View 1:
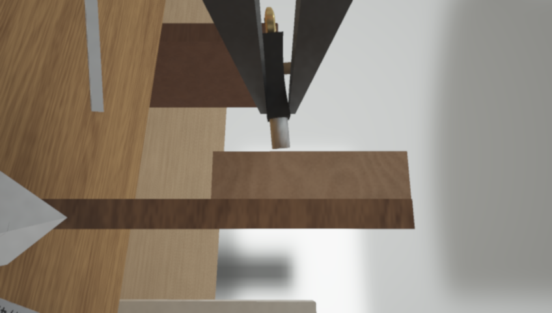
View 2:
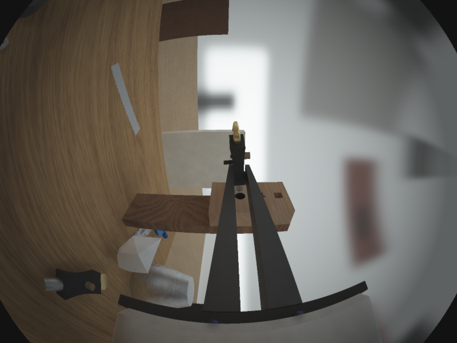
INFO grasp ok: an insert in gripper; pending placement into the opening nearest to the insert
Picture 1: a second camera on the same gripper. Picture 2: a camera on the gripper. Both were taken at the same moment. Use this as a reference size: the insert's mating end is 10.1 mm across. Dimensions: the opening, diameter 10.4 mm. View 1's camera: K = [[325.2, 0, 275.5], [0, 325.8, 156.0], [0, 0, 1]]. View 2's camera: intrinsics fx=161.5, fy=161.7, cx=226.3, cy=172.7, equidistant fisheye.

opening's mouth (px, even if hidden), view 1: x=283, y=162
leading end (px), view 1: x=281, y=148
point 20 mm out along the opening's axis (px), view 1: x=282, y=126
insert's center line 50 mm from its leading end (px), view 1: x=273, y=57
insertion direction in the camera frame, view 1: [0.00, 0.98, -0.22]
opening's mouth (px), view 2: x=240, y=195
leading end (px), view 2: x=239, y=187
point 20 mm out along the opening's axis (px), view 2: x=241, y=180
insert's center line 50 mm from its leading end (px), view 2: x=237, y=150
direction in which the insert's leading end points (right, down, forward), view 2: [0.09, 0.71, 0.70]
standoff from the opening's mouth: 8.3 mm
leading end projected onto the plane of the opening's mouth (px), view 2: x=239, y=193
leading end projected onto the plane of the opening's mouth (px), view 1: x=281, y=163
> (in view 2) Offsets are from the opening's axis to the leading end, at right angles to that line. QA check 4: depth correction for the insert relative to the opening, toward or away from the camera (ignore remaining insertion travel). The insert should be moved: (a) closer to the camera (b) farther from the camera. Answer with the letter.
a
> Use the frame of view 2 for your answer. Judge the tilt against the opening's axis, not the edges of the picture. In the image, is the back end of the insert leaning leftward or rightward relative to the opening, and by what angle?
Leftward, 4°
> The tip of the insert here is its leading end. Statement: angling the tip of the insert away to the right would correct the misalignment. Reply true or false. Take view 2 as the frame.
false
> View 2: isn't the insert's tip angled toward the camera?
no
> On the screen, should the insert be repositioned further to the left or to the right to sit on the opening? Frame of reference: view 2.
It should be repositioned further to the right.
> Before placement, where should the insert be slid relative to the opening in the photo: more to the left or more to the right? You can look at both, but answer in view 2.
It should be slid more to the right.
